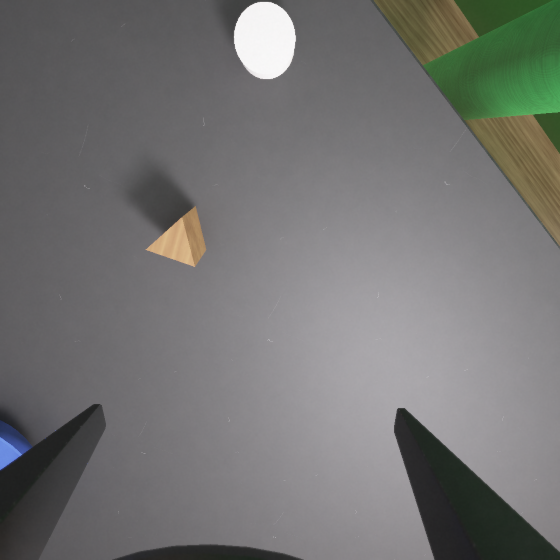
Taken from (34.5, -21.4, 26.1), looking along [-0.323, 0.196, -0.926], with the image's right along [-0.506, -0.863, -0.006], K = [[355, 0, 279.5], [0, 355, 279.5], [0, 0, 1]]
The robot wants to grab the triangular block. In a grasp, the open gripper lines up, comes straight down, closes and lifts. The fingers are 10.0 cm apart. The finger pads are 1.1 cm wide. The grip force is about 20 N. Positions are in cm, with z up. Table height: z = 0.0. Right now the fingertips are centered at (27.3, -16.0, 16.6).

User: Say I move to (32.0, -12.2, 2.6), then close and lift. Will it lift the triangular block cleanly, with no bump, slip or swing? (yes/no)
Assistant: yes
